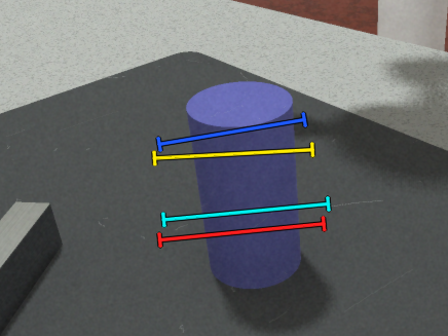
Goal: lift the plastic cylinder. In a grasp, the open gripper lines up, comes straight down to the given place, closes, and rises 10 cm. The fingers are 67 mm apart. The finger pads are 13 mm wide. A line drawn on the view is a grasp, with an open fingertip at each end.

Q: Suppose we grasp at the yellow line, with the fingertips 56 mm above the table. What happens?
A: It's held firmly, and lifts cleanly.
